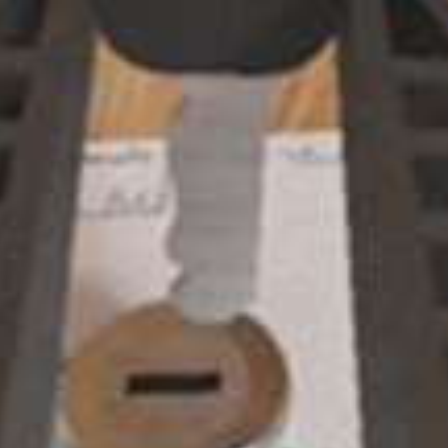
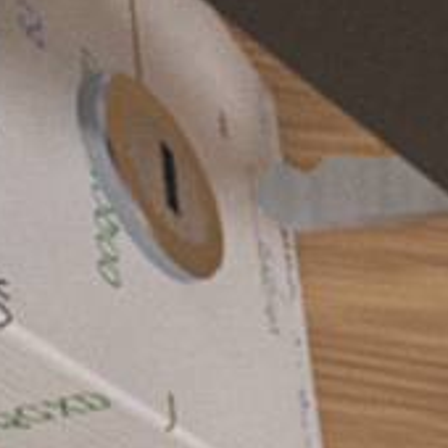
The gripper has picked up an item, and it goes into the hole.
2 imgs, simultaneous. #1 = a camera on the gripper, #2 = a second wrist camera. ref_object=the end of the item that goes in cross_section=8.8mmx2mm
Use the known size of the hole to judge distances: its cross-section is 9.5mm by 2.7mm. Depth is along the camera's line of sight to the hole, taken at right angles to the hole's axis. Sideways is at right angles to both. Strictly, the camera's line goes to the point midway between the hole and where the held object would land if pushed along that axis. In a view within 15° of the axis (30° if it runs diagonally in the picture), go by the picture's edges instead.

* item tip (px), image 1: [209, 314]
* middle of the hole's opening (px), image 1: [173, 383]
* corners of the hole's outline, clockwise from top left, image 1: [127, 373], [222, 370], [220, 393], [124, 396]
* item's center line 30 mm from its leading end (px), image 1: [214, 71]
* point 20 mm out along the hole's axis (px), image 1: [143, 242]
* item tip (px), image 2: [258, 196]
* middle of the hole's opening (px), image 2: [169, 179]
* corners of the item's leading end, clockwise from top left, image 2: [254, 181], [263, 191], [263, 211], [254, 201]
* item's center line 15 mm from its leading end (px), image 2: [386, 186]
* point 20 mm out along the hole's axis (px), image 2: [338, 145]
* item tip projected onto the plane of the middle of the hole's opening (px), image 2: [173, 213]
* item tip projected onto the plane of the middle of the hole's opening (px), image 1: [221, 381]

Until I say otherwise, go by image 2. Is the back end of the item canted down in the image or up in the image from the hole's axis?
down

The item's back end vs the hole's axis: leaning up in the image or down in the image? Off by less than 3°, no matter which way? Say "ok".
down

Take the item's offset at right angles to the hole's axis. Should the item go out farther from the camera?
Yes

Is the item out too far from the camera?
No

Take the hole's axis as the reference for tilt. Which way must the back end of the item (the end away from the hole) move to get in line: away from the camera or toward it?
Away from the camera

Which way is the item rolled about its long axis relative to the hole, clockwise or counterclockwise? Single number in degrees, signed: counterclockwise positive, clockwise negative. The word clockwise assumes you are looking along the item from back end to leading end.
2.9
